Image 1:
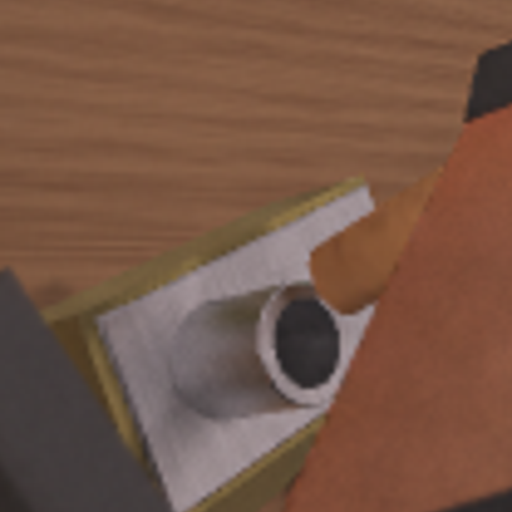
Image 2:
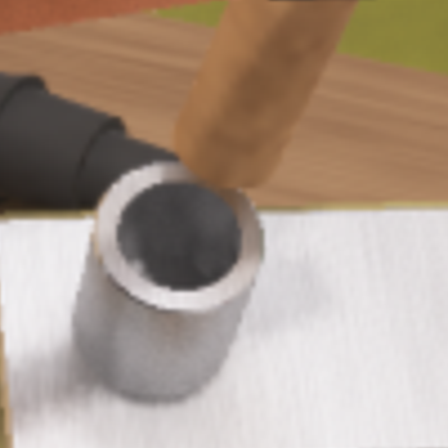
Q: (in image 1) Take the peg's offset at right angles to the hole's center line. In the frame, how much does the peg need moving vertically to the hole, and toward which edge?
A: 8.6 mm, toward the bottom edge
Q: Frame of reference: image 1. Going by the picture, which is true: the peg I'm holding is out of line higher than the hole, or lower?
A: higher
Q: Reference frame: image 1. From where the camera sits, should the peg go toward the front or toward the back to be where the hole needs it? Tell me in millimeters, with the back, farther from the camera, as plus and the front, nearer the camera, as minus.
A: -3.1 mm
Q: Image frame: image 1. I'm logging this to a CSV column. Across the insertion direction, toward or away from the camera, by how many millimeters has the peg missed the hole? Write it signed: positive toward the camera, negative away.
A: -3.1
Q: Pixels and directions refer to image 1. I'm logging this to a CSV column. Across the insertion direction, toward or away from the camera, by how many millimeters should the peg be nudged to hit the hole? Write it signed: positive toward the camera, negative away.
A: 3.1
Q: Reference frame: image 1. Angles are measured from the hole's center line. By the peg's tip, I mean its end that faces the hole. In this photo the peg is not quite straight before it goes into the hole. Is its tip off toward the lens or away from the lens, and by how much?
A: Toward the lens, 8°
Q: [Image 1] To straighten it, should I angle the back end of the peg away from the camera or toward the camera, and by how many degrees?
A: Toward the camera, 8 degrees
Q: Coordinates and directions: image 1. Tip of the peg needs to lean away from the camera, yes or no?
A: Yes
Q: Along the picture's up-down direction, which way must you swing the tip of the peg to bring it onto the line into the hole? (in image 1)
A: Upward
